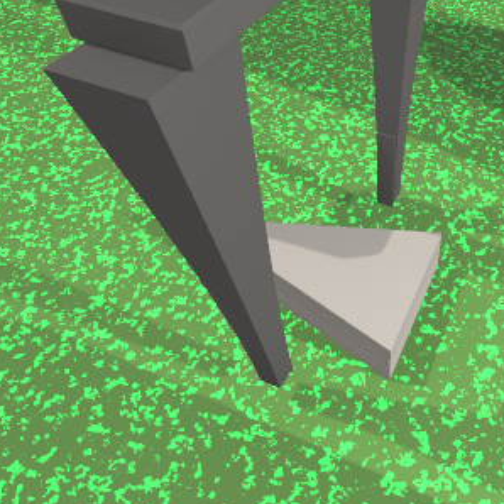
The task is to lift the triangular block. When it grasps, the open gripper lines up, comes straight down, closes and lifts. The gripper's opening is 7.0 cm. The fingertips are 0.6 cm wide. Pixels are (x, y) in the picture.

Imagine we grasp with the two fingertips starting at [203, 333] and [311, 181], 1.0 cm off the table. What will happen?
It's held firmly, and lifts cleanly.
